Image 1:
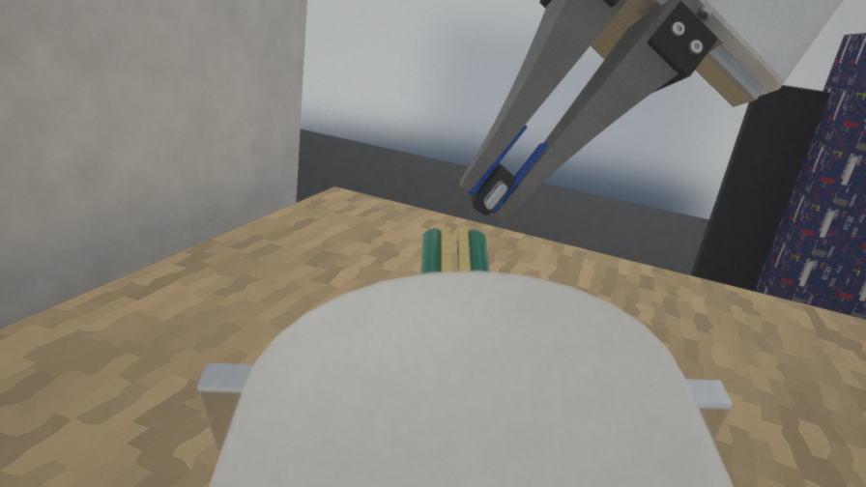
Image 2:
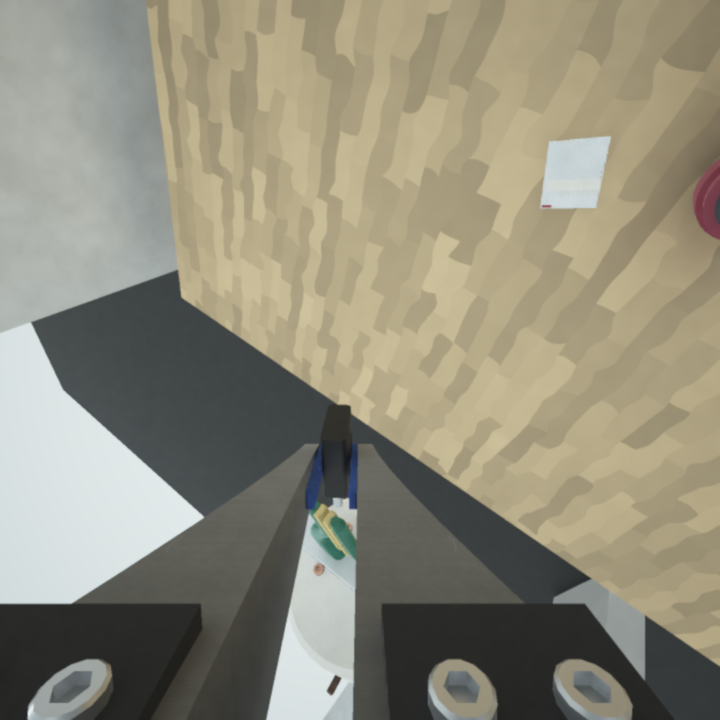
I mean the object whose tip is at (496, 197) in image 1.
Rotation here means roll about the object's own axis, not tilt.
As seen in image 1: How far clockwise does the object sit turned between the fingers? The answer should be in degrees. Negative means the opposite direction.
-4
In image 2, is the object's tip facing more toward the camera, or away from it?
Away
